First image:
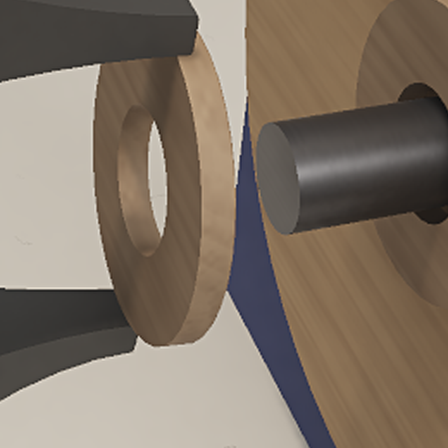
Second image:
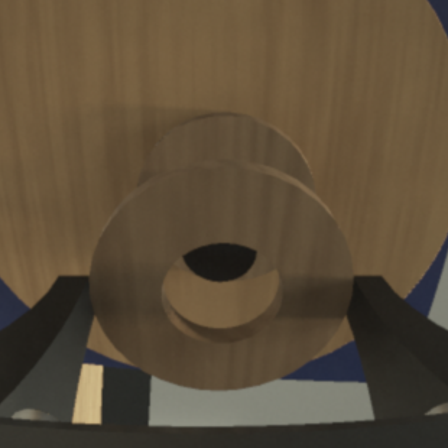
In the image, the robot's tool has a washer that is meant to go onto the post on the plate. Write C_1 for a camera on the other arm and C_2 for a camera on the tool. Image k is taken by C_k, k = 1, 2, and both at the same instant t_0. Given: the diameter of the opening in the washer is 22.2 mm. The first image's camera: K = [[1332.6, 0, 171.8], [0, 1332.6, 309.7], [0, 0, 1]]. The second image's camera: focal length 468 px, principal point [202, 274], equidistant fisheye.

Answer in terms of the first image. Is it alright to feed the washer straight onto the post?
Not yet. Swing the washer's back end 5° toward the bottom of the picture and 3° further from the camera, pivoting on its leading end. Shift the washer 2.6 mm toward the bottom of the picture. Then guide it straight on.
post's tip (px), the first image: [276, 179]
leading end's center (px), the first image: [172, 178]
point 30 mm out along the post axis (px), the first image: [84, 211]
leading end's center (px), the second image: [221, 282]
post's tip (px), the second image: [218, 250]
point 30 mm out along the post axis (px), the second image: [205, 337]
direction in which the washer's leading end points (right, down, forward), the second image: [0.00, -0.52, 0.85]
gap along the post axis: 15.9 mm
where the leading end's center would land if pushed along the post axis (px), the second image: [226, 242]
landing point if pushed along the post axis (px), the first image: [273, 161]
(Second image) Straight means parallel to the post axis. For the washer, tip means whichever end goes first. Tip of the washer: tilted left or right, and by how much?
Left by 6°
